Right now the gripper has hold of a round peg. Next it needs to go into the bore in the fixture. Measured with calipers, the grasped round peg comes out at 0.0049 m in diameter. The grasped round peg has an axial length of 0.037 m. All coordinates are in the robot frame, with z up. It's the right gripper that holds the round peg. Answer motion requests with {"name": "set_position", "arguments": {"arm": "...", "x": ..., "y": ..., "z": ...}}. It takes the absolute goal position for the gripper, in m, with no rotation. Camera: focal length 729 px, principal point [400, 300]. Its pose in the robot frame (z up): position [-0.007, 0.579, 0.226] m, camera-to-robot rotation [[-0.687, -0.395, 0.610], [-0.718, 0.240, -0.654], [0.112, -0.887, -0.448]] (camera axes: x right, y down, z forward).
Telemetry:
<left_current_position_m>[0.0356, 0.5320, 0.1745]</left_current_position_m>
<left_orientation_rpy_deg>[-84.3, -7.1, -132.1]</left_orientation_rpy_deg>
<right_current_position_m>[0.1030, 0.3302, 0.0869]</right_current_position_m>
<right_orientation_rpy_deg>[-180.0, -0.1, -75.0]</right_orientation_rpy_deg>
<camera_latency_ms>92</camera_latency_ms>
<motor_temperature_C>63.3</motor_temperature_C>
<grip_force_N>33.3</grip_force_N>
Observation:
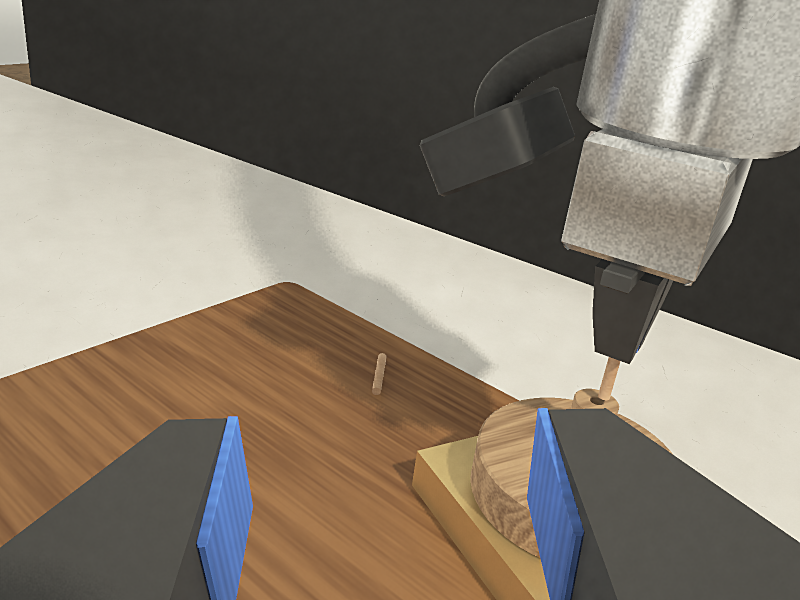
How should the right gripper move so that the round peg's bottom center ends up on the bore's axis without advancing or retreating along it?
{"name": "set_position", "arguments": {"arm": "right", "x": 0.1047, "y": 0.3319, "z": 0.0869}}
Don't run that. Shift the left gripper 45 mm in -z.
{"name": "set_position", "arguments": {"arm": "left", "x": 0.0356, "y": 0.5320, "z": 0.1295}}
